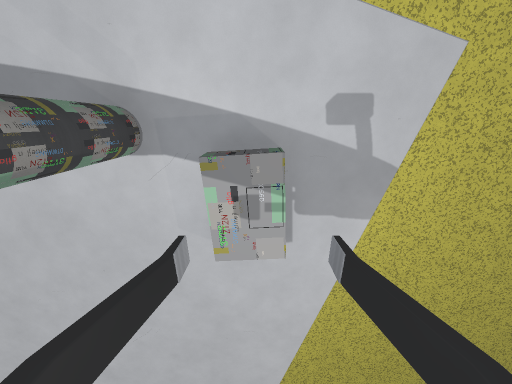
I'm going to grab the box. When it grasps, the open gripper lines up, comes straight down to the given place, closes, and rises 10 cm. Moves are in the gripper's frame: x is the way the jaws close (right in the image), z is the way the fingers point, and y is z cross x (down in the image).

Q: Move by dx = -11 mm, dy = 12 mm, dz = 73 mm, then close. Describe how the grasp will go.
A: The fingers miss it, and close on air.

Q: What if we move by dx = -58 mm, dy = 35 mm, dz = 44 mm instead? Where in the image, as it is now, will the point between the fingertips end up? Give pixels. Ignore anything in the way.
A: (199, 250)

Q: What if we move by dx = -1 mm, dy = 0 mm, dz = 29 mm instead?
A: (258, 227)

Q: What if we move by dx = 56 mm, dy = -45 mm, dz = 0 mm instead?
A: (350, 187)

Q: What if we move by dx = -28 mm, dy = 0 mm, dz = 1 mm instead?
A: (219, 247)

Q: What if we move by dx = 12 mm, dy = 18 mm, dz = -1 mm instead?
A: (275, 270)

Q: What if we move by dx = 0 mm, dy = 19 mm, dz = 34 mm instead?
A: (258, 242)

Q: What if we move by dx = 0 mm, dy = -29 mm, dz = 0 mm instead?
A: (258, 210)
